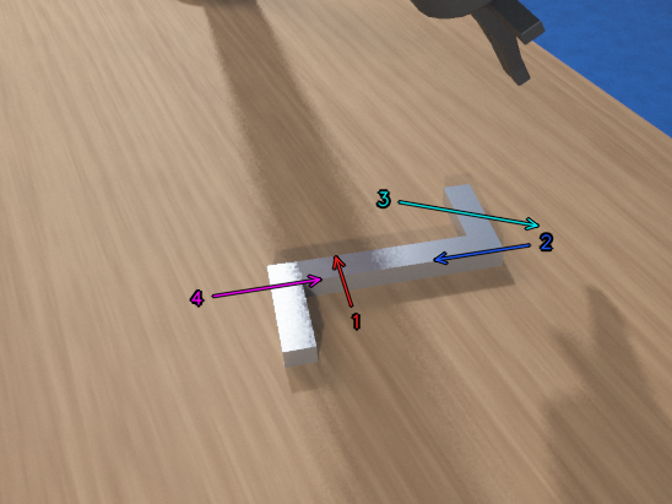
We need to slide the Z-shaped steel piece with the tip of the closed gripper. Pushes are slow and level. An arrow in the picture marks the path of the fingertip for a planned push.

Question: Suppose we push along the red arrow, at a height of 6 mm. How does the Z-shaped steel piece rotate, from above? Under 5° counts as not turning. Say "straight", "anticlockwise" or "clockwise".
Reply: clockwise
